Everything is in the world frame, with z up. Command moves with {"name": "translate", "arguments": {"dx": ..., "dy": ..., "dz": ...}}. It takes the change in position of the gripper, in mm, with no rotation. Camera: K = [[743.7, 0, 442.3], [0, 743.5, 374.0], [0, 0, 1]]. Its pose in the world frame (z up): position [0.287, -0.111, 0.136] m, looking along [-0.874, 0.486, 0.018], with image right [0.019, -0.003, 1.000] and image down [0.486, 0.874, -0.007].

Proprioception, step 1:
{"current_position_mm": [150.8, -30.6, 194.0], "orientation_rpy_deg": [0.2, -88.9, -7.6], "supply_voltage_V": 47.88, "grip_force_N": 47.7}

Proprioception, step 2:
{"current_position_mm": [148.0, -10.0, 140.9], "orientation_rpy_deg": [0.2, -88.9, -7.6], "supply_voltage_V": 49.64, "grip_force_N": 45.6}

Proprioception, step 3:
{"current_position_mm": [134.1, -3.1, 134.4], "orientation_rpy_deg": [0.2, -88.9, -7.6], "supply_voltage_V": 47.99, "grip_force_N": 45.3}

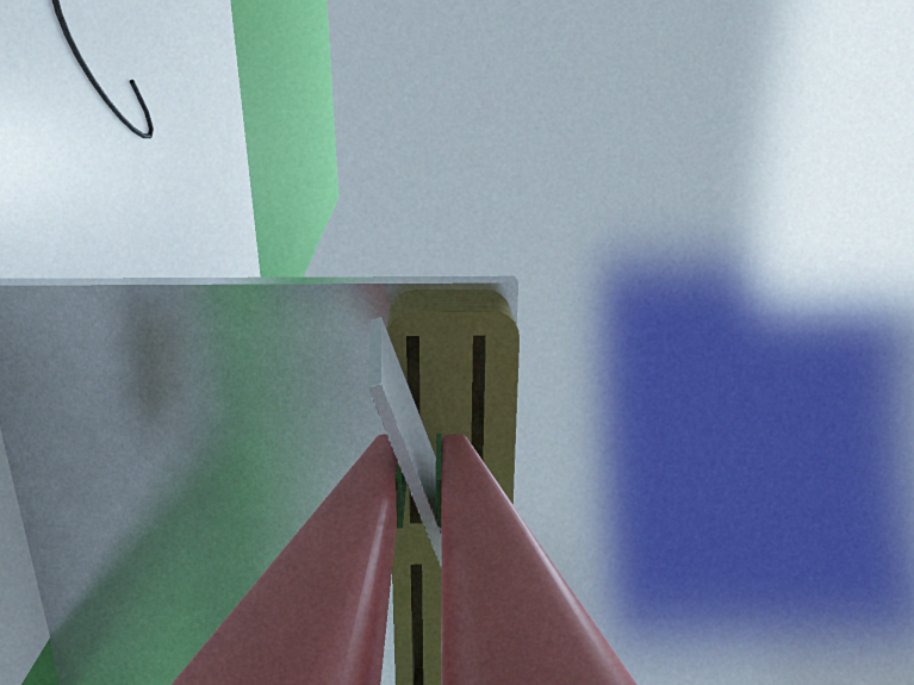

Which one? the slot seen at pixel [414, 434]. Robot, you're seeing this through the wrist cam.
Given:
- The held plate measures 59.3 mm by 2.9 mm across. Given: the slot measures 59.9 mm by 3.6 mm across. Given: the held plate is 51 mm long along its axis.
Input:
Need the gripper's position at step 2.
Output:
[148.0, -10.0, 140.9]
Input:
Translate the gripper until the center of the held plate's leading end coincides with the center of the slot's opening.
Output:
{"name": "translate", "arguments": {"dx": -0.2, "dy": 7.4, "dz": 0.2}}
